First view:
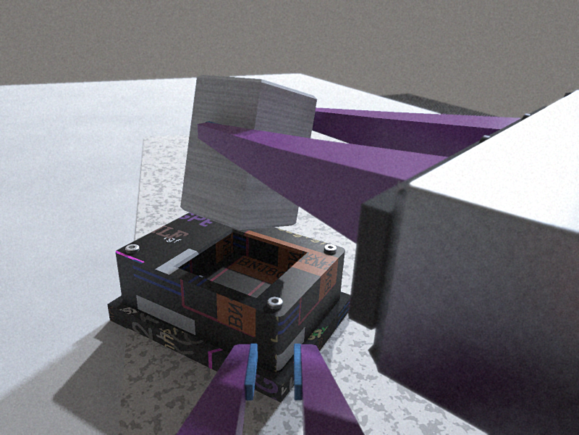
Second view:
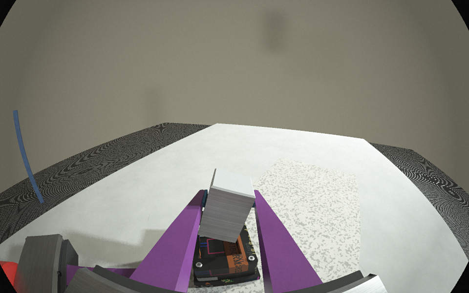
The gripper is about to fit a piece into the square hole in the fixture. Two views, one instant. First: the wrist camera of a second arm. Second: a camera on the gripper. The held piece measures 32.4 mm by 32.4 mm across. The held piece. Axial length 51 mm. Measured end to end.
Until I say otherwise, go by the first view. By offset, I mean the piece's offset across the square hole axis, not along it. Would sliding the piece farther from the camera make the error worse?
Yes

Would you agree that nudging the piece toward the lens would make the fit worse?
No

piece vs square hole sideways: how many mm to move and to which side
1.7 mm, right

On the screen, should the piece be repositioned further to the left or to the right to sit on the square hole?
It should be repositioned further to the right.

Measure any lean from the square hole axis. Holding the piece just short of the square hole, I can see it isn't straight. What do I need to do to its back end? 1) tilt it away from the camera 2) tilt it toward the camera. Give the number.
2

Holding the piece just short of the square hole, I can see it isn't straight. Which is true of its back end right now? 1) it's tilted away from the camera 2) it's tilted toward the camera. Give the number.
1

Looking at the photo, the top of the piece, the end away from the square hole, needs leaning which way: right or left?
left

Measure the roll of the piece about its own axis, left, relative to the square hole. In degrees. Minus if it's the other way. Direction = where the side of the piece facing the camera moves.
10
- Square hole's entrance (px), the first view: (243, 259)
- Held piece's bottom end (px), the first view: (238, 218)
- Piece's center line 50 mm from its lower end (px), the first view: (258, 88)
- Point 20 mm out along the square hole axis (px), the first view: (243, 214)
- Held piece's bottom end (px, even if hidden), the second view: (217, 227)
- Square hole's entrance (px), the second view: (217, 240)
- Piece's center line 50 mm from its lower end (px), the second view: (233, 182)
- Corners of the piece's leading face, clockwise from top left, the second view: (204, 213), (233, 220), (233, 242), (199, 234)
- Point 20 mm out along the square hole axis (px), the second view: (216, 227)
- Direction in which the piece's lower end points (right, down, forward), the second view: [-0.28, 0.93, 0.25]
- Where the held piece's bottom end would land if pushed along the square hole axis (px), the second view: (218, 238)
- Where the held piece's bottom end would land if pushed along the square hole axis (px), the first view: (239, 255)
